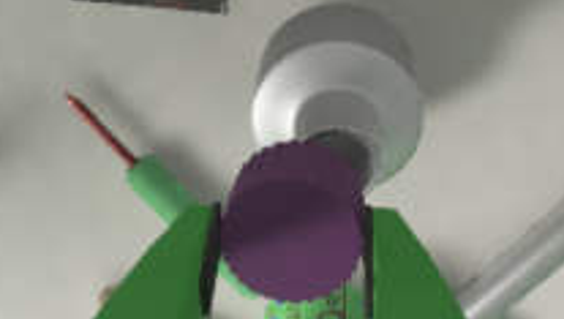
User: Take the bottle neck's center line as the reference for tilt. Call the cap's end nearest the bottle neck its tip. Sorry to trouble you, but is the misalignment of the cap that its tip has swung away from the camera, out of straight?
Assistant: Yes
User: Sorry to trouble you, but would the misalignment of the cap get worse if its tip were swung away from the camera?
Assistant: Yes
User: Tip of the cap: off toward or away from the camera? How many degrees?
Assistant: Away, 5°
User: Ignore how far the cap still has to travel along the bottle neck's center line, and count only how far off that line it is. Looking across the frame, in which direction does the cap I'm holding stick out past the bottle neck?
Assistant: To the left.
